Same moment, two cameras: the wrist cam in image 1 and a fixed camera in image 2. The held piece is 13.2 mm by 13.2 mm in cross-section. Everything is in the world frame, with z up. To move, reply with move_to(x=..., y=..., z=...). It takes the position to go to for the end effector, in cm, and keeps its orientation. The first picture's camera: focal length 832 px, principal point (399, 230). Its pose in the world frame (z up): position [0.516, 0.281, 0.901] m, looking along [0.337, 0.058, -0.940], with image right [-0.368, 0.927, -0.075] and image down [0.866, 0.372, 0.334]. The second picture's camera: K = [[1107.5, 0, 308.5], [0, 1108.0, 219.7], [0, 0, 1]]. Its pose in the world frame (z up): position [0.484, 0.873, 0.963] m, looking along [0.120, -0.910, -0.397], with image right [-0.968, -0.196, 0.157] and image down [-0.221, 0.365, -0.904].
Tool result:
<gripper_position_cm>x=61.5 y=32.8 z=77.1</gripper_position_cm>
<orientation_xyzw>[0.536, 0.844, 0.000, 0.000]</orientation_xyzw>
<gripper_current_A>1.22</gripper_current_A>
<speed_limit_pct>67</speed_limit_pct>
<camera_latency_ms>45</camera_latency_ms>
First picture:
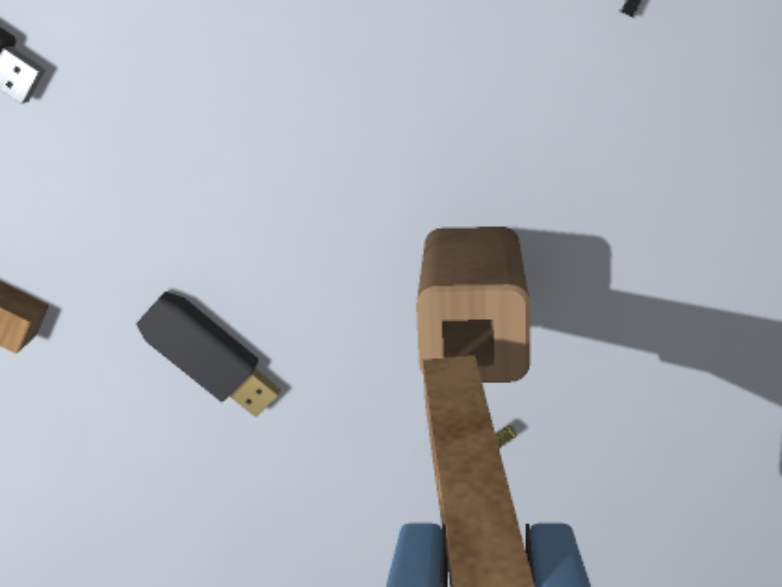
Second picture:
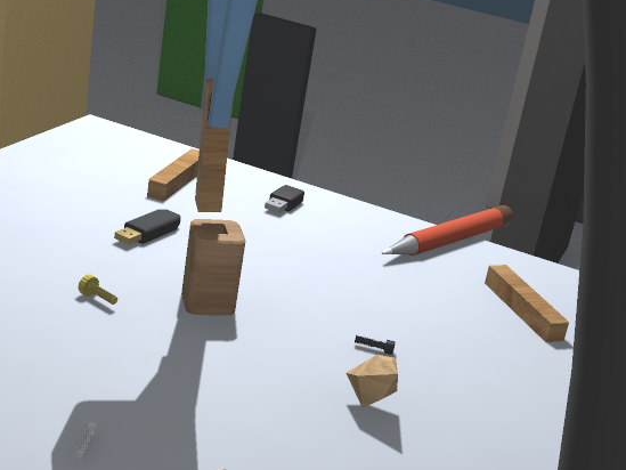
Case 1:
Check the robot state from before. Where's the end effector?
x=61.5 y=32.8 z=77.1
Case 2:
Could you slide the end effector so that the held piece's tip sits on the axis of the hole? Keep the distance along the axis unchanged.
move_to(x=60.9, y=33.1, z=77.1)
